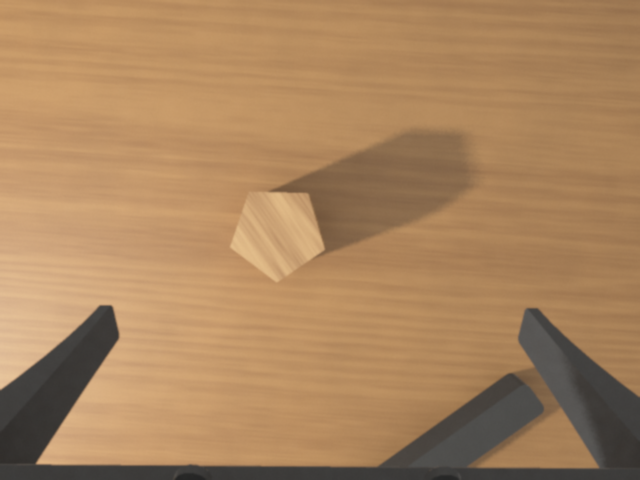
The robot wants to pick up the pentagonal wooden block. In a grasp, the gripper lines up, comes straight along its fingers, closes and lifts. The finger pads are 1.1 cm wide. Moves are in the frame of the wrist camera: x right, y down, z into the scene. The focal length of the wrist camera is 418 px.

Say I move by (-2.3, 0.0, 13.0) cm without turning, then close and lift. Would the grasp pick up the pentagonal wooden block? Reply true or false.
false

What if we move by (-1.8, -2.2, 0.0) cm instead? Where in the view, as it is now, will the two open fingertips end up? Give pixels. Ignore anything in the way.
(48, 238) and (453, 241)

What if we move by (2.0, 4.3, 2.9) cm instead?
(220, 434) and (539, 437)

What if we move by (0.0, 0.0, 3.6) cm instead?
(167, 300) and (471, 302)

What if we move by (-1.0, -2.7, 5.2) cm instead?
(155, 225) and (429, 227)

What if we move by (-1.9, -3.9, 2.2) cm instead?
(90, 182) and (428, 185)

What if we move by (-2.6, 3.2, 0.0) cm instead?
(17, 443) and (422, 446)

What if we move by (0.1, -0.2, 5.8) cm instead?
(190, 288) and (455, 290)
